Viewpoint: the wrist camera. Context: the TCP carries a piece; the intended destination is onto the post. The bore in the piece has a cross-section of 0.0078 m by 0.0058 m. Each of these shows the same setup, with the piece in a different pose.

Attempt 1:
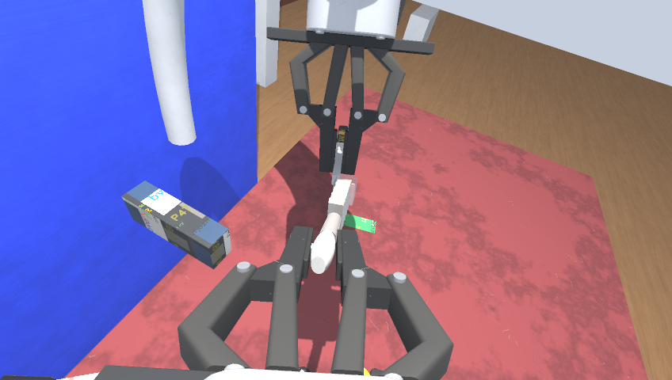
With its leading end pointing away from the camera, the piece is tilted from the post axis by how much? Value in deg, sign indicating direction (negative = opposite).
2
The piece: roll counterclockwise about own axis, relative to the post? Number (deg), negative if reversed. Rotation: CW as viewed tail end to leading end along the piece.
0
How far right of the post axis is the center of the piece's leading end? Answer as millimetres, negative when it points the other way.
6.8
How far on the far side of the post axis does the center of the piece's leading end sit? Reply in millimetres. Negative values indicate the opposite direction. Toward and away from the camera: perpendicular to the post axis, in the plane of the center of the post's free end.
-2.1
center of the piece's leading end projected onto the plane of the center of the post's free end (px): (346, 178)
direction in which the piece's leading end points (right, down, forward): [0.20, -0.50, 0.84]

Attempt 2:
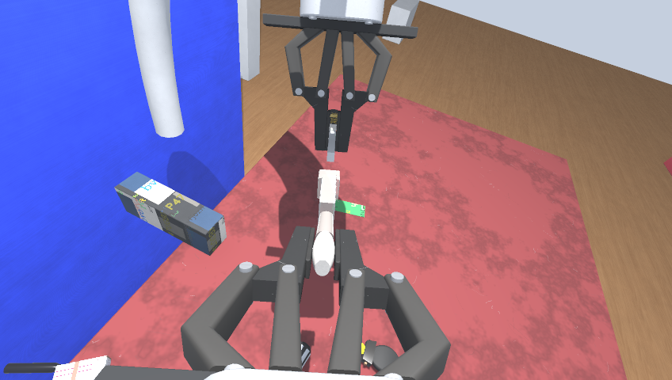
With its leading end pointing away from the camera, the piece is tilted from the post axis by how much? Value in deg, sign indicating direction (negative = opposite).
0
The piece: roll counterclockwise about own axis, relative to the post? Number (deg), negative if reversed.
0
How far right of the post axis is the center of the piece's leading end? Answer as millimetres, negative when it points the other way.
0.0
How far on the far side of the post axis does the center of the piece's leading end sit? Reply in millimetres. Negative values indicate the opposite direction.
0.0
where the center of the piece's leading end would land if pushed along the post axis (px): (330, 157)
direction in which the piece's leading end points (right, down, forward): [0.02, -0.56, 0.83]

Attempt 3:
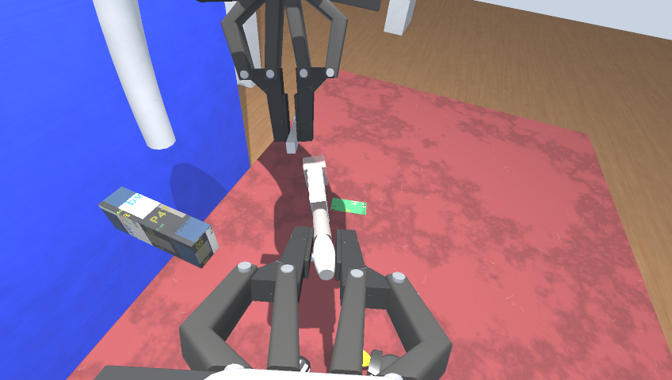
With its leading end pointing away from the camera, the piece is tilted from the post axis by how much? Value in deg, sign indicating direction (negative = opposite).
-11
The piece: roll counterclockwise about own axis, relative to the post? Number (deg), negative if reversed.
3
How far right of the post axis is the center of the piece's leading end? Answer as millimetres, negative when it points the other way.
16.3
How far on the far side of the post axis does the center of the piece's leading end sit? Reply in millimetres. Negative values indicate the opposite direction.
3.4
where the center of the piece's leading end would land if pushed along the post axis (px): (315, 159)
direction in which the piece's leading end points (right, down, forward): [-0.12, -0.73, 0.67]

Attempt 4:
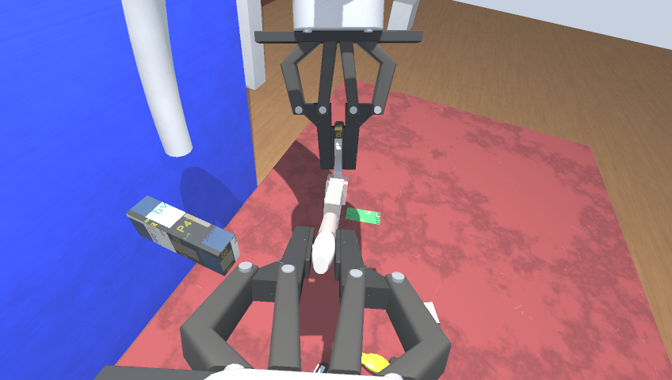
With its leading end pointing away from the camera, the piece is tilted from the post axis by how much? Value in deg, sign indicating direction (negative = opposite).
4
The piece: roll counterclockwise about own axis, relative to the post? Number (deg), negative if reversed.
-5
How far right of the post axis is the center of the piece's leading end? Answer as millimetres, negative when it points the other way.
0.0
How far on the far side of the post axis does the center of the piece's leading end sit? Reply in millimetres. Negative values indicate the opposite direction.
0.0
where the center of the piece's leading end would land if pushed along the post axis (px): (337, 176)
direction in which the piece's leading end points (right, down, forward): [0.11, -0.50, 0.86]

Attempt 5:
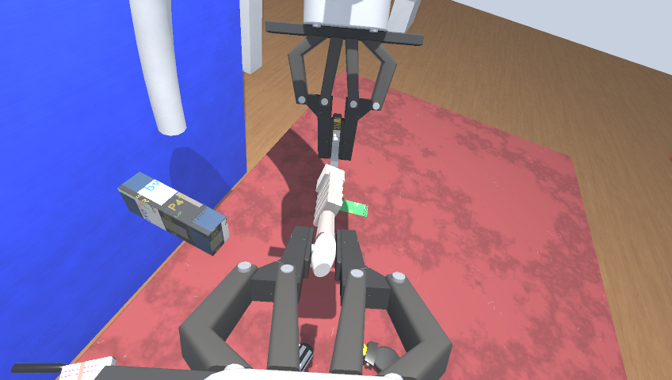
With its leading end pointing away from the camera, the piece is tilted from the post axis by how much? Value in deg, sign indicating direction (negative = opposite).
-2
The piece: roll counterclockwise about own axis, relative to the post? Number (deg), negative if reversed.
-20
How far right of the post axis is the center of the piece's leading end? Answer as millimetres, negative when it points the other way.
-1.5
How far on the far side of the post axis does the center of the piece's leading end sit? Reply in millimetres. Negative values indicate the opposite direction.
-7.3
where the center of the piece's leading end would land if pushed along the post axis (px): (332, 156)
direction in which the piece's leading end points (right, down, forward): [0.04, -0.61, 0.79]

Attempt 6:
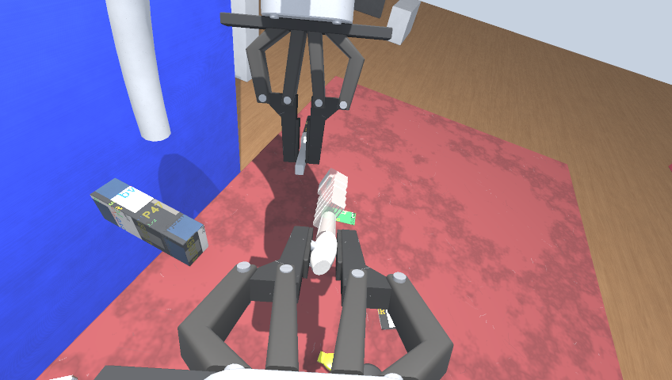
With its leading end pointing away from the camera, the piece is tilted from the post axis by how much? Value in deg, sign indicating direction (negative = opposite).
0
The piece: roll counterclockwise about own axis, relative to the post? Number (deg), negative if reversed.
-27
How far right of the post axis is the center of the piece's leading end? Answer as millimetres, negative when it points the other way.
22.3
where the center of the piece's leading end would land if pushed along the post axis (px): (334, 174)
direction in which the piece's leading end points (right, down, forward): [0.07, -0.55, 0.83]

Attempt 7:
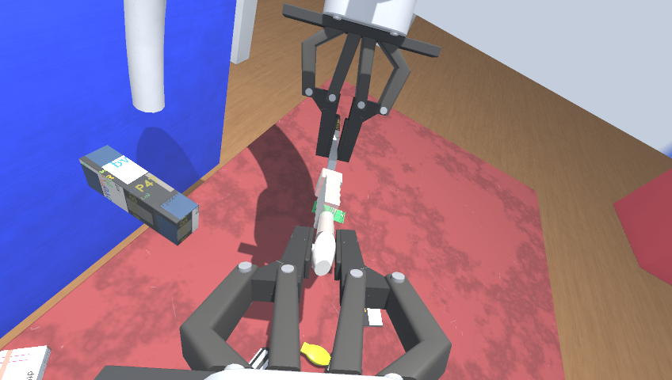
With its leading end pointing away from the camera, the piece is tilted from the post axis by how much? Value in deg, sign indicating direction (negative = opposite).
0
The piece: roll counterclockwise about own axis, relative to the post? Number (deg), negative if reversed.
-5
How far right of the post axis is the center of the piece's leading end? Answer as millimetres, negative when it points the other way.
-1.2
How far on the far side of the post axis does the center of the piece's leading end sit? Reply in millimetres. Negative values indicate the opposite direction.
0.5
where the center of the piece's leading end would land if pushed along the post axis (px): (330, 165)
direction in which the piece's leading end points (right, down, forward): [0.02, -0.56, 0.83]

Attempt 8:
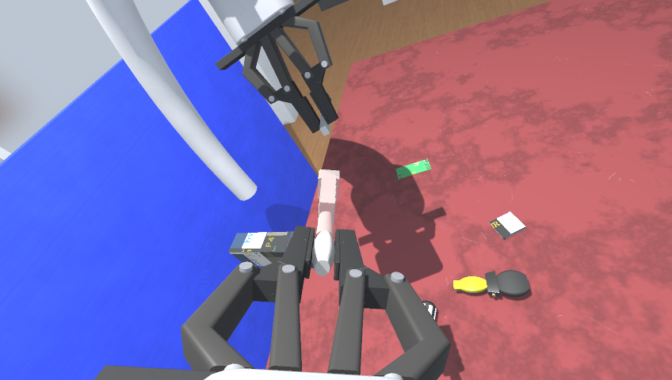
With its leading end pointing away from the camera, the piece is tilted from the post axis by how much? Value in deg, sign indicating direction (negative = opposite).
-1
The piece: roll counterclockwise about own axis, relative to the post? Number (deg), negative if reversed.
-36
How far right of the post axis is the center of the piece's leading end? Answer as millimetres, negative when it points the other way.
3.7
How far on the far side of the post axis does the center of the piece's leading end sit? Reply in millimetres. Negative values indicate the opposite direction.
5.7
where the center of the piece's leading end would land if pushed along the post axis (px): (329, 137)
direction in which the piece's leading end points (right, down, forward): [0.02, -0.56, 0.83]
